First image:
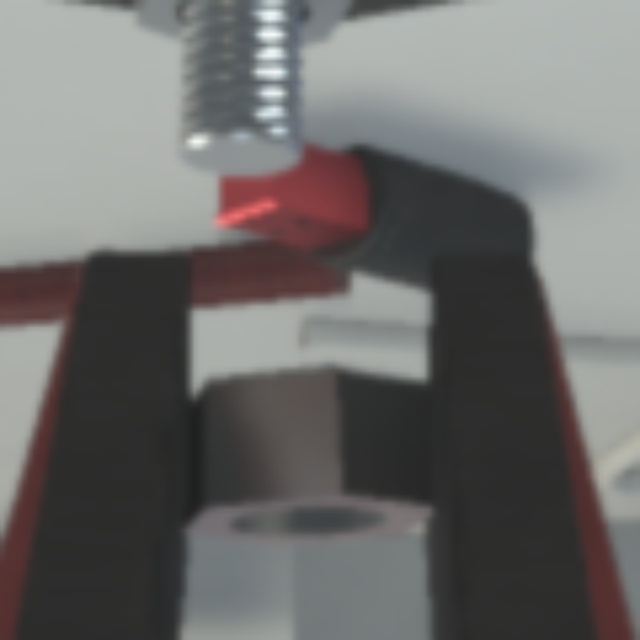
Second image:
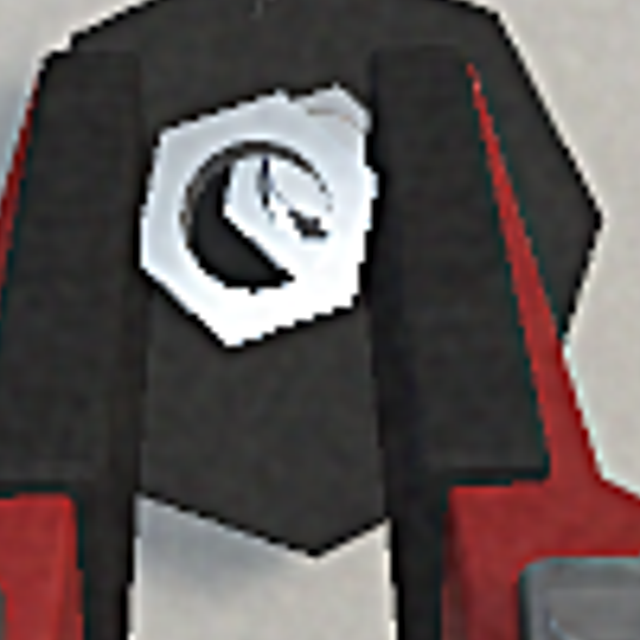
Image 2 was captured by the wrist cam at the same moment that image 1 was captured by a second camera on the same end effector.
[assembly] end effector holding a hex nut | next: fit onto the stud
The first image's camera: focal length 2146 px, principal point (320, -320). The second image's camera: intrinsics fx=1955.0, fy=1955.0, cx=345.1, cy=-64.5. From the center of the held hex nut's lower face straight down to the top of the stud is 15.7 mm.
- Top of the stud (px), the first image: (240, 157)
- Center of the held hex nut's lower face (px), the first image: (304, 393)
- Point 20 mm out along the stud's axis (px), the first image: (233, 495)
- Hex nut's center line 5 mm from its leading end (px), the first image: (308, 487)
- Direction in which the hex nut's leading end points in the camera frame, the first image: [-0.04, -0.86, 0.52]
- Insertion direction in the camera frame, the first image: [0.00, -0.85, 0.52]
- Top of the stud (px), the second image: (321, 165)
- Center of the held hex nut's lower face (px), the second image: (261, 228)
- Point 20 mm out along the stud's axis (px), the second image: (328, 121)
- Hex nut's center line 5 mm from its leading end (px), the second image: (257, 219)
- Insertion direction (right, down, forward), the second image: [-0.03, 0.24, 0.97]
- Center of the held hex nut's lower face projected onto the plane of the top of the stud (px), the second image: (263, 250)
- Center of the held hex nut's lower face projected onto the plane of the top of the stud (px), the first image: (305, 125)
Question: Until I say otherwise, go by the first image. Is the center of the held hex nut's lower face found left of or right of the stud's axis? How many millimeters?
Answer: 4.0 mm right
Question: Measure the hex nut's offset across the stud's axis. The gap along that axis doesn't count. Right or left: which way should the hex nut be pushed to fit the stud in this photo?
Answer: It should be pushed to the left.
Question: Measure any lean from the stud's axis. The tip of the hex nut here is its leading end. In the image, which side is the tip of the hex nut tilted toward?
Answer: Left
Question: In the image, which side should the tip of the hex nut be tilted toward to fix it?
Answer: Right
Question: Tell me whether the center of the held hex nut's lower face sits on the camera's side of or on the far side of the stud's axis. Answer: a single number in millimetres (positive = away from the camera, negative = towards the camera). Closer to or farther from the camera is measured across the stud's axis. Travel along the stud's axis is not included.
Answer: -5.9
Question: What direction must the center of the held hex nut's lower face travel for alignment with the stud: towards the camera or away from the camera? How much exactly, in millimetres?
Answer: 5.9 mm away
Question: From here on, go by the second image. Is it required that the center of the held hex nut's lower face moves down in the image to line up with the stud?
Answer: No
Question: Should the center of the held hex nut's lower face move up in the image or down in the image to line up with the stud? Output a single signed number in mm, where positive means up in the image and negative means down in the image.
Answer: 5.9
